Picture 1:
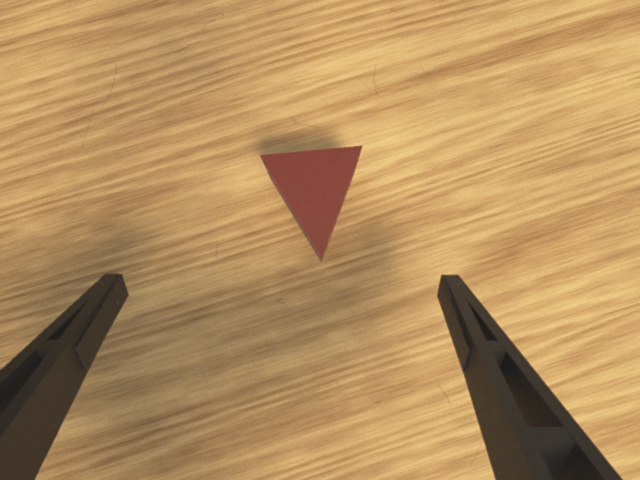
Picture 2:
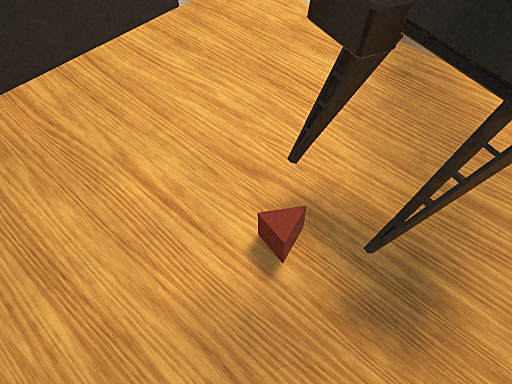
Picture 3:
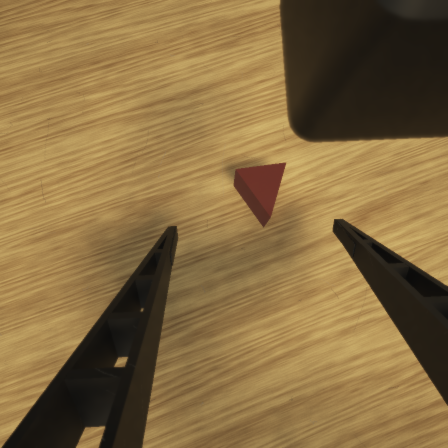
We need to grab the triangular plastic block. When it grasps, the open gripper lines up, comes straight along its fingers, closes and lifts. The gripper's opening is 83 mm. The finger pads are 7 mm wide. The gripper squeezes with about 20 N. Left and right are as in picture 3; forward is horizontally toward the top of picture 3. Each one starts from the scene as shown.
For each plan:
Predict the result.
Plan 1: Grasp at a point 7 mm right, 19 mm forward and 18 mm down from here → It's held firmly, and lifts cleanly.
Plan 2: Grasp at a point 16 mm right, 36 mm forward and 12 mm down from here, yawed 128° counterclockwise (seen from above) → It slips out of the fingers as they lift.
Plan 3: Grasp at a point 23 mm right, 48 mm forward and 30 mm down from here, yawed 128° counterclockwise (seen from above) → The fingers miss it, and close on air.
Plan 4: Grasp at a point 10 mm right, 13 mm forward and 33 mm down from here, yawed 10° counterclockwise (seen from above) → It's held firmly, and lifts cleanly.
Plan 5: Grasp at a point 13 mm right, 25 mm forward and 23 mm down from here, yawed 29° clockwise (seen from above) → It's held firmly, and lifts cleanly.
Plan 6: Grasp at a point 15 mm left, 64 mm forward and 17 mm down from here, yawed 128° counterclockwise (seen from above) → A finger hits the triangular plastic block on the way in.
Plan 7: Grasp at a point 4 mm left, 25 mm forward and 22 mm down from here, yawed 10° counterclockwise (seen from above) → It's held firmly, and lifts cleanly.
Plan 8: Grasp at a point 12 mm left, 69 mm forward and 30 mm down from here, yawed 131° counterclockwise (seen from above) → A finger hits the triangular plastic block on the way in.
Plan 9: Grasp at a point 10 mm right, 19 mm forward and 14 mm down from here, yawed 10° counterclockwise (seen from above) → It's held firmly, and lifts cleanly.
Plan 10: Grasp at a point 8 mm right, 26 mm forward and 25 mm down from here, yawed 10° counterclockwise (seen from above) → It's held firmly, and lifts cleanly.
